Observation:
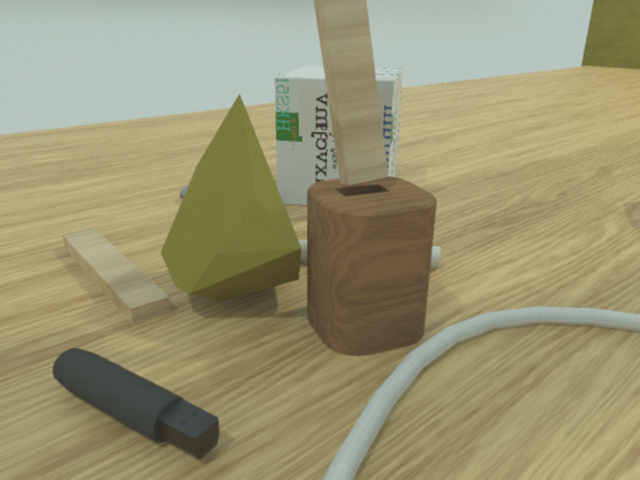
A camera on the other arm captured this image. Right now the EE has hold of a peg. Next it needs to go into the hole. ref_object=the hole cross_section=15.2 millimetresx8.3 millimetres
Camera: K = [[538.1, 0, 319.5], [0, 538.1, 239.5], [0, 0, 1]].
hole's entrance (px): [362, 190]
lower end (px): [364, 179]
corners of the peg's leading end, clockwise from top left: [340, 183], [378, 175], [388, 176], [348, 185]
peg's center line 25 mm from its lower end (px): [352, 96]
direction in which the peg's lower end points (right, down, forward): [0.15, 0.96, 0.25]
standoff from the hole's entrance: 3 mm
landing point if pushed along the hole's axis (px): [363, 188]
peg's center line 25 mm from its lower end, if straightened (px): [367, 96]
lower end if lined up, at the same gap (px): [362, 181]

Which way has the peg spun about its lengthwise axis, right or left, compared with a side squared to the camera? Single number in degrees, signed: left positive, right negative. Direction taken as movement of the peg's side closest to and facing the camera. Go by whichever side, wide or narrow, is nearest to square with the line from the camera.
-24

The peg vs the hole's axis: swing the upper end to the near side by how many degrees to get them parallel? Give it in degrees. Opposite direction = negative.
7

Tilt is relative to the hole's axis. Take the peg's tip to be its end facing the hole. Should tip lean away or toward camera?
away

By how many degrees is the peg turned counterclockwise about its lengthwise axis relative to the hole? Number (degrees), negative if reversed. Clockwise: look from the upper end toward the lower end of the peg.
0

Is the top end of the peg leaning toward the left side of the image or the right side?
Left side

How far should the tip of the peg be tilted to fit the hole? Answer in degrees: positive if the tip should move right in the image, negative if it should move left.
-10°

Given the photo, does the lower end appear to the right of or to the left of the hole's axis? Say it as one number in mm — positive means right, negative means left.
0
